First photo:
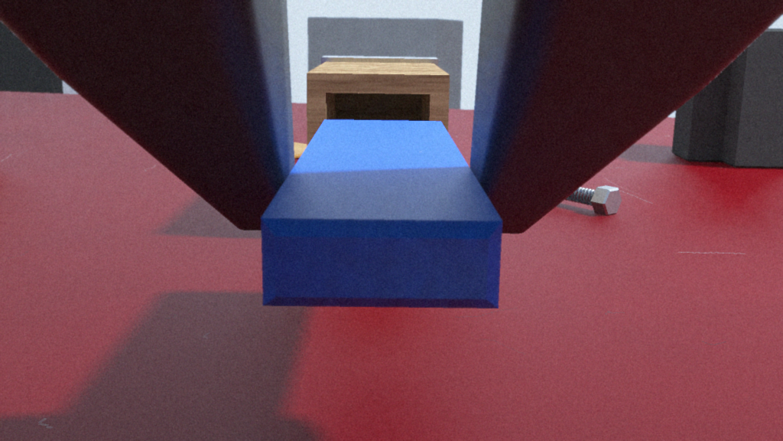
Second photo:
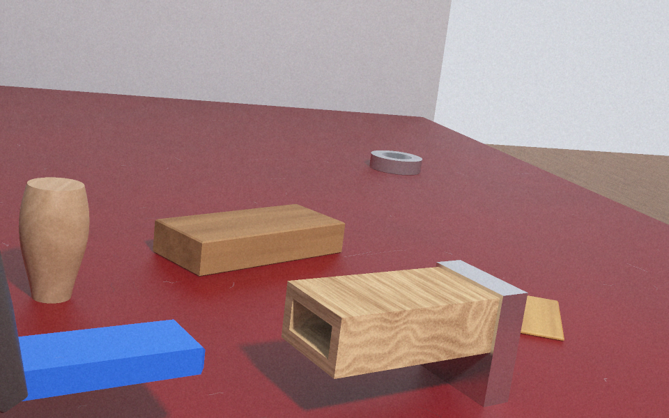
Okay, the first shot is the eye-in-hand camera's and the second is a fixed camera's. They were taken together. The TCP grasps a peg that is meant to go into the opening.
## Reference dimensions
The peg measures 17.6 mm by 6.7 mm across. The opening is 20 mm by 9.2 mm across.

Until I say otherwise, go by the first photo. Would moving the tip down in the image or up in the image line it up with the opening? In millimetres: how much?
0 mm
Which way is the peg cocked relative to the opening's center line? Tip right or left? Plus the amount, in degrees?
0 deg
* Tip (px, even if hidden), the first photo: (382, 141)
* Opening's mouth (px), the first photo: (377, 117)
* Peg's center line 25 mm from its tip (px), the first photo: (382, 168)
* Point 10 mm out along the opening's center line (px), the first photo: (377, 123)
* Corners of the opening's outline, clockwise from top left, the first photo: (325, 92), (430, 94), (428, 141), (325, 140)
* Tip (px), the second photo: (191, 345)
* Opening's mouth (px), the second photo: (309, 328)
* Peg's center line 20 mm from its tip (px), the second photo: (109, 356)
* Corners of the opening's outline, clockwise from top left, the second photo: (292, 298), (332, 326), (328, 359), (289, 329)
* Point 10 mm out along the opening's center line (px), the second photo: (276, 332)
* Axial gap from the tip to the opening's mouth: 34 mm
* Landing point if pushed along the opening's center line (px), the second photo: (311, 329)
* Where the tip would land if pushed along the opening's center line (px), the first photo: (382, 117)
